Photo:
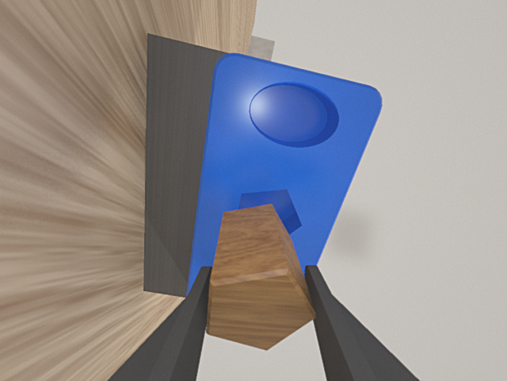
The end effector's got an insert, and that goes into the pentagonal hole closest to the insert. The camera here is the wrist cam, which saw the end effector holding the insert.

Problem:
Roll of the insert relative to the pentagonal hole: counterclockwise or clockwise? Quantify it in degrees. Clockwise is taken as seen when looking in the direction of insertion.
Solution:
Counterclockwise, 4°

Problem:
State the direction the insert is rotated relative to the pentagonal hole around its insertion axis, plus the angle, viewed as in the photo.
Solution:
counterclockwise, 4°

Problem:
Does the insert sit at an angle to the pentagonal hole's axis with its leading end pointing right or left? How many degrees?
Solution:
Left, 3°

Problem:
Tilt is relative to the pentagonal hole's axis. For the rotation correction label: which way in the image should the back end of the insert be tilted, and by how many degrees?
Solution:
Left, 3°

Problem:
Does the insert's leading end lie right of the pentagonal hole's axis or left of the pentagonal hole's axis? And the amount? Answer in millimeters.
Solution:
Left, 8.0 mm
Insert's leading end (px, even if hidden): (253, 234)
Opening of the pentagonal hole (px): (266, 218)
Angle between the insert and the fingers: 3°
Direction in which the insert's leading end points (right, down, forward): [-0.04, -0.39, 0.92]
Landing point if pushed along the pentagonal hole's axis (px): (253, 218)
